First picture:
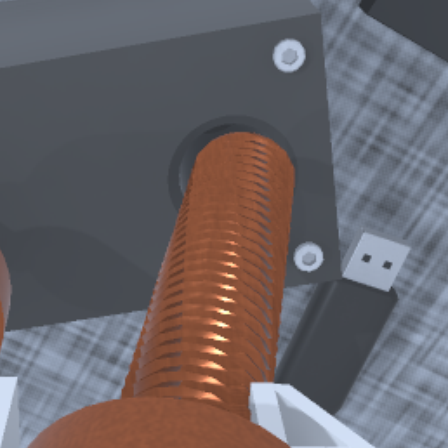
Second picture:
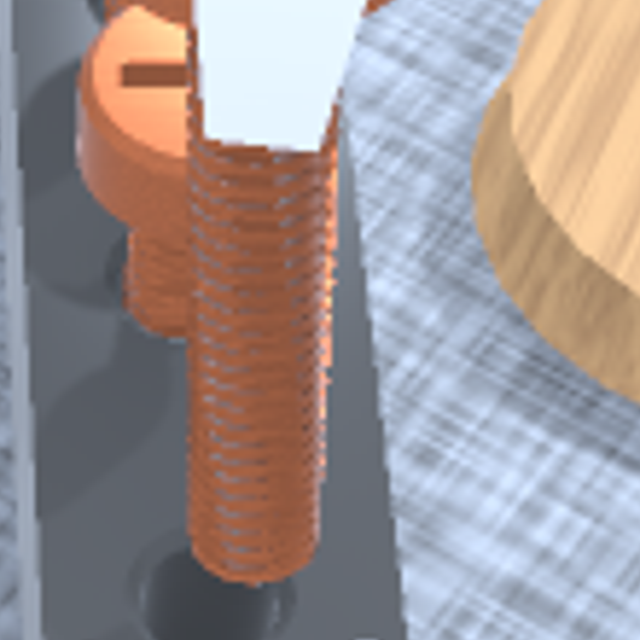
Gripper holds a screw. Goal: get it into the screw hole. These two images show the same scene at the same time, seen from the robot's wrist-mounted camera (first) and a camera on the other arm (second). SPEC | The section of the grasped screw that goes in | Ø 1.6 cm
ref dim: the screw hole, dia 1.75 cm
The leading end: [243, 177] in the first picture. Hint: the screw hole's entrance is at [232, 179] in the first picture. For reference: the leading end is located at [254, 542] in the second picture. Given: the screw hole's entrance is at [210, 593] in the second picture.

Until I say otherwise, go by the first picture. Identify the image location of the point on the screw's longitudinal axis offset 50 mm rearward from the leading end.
[202, 370]
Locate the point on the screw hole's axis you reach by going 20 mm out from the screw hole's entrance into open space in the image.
[246, 225]
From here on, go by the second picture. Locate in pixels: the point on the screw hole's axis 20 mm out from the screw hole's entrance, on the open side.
[224, 493]
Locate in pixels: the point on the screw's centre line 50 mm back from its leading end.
[261, 176]
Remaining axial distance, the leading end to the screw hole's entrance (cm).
1.17 cm
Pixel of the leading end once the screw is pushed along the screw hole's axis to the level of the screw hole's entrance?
[244, 598]
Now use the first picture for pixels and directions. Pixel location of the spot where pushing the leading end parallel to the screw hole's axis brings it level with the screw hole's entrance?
[235, 153]
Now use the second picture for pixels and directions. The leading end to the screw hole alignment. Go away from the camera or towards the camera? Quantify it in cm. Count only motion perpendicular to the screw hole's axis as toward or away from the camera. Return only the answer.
0.00 cm
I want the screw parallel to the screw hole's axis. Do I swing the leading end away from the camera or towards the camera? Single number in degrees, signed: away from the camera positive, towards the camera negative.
11
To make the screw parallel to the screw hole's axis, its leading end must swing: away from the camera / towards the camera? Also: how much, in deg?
away, 11°
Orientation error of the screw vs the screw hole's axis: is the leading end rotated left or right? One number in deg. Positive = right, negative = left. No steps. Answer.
6
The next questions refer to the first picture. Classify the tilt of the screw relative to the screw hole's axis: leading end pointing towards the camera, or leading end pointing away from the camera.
towards
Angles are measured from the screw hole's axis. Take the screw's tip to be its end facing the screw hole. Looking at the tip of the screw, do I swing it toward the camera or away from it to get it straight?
Away
